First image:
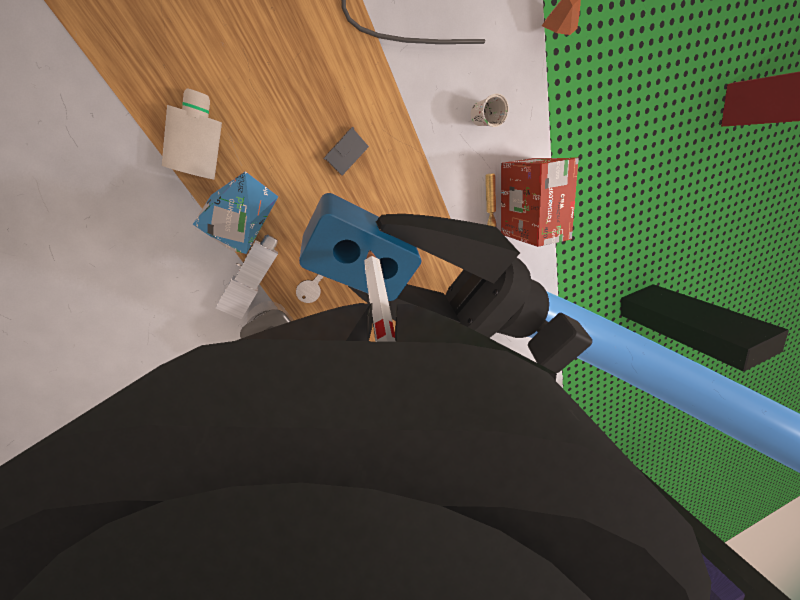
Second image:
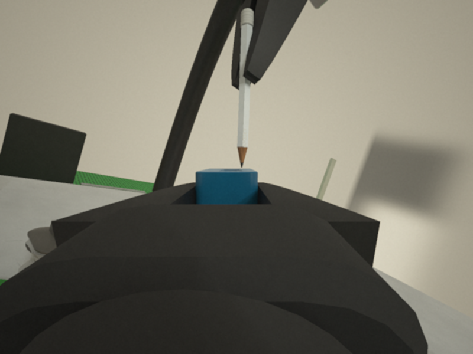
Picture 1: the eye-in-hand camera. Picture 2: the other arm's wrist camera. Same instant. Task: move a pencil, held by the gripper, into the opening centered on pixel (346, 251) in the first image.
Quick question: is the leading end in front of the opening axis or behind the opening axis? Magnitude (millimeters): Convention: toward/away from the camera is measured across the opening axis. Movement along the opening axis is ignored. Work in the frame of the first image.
In front, 0.5 mm

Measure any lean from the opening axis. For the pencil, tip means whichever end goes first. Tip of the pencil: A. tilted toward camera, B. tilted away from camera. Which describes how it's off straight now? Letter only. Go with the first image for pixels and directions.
B

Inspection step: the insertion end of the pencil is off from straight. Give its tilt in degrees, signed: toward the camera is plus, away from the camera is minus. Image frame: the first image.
-2.4°

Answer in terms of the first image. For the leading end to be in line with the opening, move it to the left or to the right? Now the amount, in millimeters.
Left, 14.9 mm

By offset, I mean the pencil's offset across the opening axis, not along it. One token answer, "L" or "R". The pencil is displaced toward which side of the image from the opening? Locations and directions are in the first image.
R
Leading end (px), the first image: (369, 250)
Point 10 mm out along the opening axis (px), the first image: (347, 259)
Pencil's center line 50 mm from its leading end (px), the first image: (377, 293)
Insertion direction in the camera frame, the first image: [-0.15, -0.61, 0.78]
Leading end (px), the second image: (241, 167)
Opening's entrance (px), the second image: (231, 169)
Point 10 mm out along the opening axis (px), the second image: (231, 158)
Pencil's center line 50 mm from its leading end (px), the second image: (243, 107)
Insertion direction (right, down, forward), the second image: [0.00, 1.00, 0.07]
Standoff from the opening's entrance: 1.9 mm
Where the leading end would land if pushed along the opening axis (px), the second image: (241, 169)
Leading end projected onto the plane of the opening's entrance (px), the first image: (369, 249)
